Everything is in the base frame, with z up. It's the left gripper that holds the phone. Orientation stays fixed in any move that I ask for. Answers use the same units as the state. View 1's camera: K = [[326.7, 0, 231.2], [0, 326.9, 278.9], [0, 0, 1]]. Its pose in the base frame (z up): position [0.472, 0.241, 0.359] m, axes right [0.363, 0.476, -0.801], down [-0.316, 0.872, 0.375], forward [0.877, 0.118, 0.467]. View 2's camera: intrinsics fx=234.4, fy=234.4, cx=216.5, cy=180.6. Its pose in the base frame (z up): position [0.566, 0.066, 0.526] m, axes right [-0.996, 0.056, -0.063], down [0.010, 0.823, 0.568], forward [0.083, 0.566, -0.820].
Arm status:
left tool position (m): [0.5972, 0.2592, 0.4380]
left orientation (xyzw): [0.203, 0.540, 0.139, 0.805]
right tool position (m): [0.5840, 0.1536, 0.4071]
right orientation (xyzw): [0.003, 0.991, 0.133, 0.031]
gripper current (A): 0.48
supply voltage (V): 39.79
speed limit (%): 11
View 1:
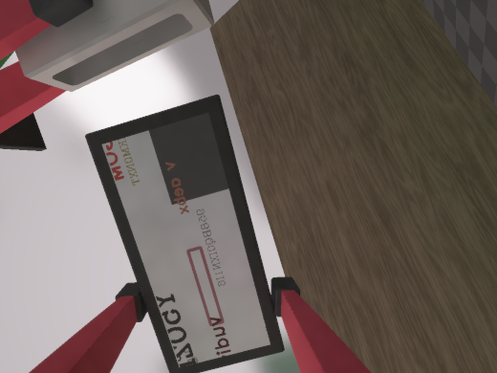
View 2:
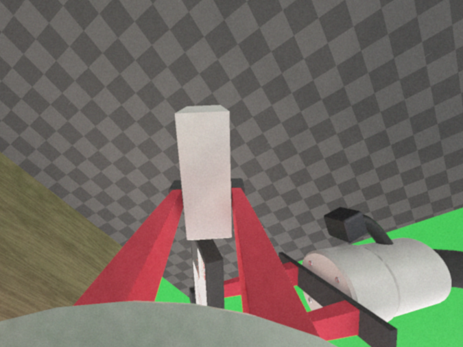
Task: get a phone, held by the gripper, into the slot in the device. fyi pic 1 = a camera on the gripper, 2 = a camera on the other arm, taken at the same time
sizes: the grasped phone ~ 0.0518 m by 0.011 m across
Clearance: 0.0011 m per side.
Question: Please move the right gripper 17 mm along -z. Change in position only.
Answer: [0.0000, 0.0000, -0.0170]
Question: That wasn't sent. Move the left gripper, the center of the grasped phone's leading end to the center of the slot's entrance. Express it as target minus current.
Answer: [-0.0040, -0.0222, -0.0025]
